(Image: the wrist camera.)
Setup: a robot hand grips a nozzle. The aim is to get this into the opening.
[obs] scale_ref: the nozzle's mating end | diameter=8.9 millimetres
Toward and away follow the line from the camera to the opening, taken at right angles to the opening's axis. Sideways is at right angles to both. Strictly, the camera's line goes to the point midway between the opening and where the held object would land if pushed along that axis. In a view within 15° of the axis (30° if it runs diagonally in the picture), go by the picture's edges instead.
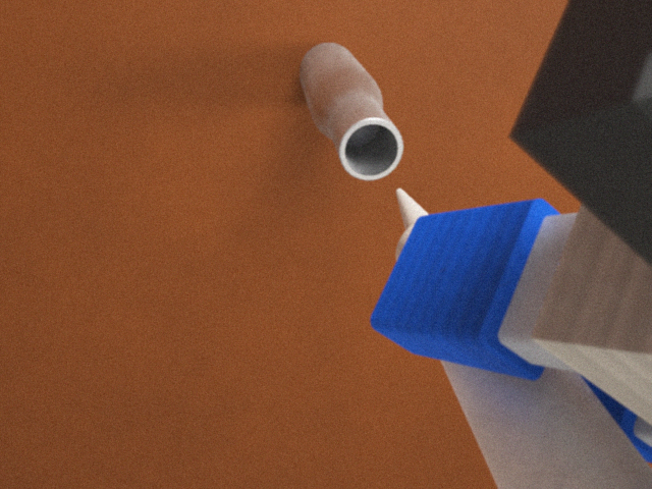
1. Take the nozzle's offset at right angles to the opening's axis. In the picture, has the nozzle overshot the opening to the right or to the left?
It has overshot to the right.
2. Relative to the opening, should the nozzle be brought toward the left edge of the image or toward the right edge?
It should be brought toward the left edge.
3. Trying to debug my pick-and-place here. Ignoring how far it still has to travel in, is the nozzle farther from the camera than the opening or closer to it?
Closer
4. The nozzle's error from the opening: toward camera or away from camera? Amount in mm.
Toward camera, 1 mm.
